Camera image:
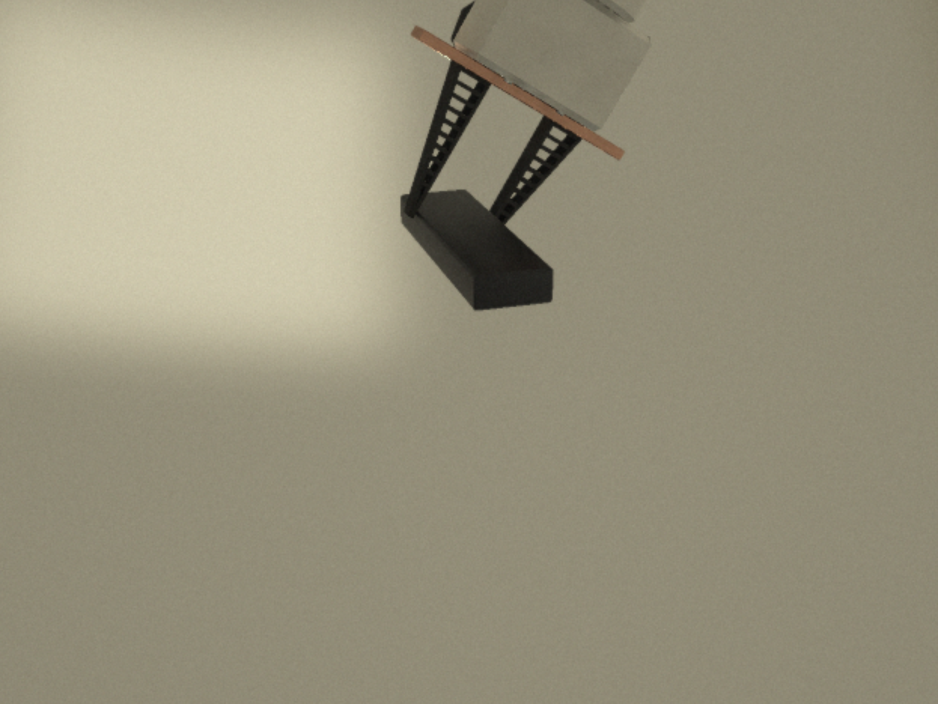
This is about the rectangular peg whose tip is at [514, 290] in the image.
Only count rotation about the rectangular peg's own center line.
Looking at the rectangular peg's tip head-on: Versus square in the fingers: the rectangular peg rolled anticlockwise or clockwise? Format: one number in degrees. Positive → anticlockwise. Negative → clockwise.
32.0
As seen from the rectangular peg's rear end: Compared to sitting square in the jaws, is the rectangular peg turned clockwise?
Yes
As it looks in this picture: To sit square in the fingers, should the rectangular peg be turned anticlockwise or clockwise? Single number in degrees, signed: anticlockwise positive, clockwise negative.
-32.0
